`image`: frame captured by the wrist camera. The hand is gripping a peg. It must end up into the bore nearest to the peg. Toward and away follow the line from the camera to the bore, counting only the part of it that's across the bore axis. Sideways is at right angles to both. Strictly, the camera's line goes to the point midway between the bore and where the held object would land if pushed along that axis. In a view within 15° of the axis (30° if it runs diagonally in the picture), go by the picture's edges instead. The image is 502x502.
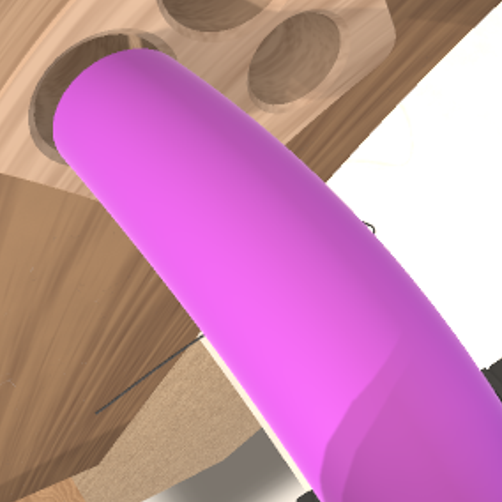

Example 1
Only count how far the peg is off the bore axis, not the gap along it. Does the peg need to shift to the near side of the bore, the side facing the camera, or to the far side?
near

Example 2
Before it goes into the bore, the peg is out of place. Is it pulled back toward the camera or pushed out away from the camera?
Pushed out

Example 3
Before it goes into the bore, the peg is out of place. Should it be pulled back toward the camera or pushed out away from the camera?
Pulled back
